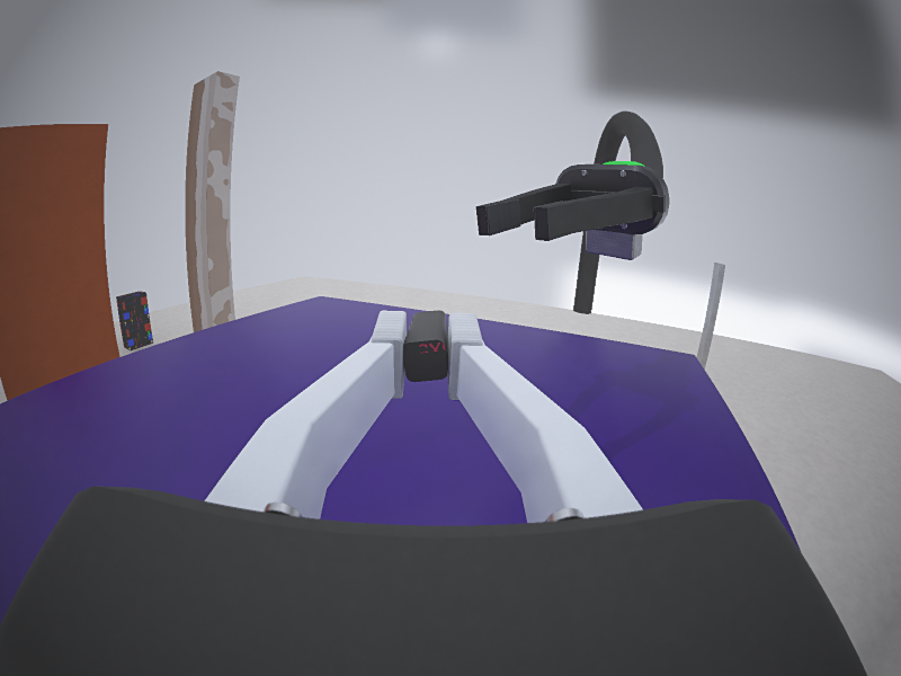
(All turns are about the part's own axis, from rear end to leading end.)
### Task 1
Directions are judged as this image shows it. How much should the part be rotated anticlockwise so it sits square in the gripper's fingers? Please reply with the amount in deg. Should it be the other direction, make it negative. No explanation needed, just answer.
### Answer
-9
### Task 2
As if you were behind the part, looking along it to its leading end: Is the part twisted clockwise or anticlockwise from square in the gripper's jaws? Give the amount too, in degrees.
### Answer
9 deg anticlockwise
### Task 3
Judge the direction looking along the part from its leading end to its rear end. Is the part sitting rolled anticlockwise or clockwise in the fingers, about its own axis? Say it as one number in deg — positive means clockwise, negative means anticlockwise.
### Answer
+9
